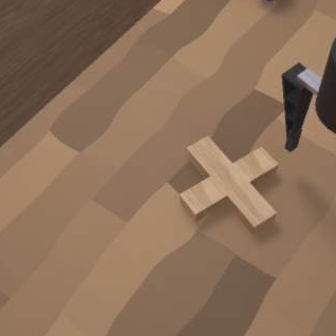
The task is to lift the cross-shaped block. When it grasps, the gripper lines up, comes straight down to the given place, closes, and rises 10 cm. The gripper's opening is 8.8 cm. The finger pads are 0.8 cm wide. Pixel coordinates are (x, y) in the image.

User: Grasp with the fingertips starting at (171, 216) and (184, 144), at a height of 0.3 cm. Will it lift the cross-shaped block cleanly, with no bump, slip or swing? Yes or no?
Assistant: No
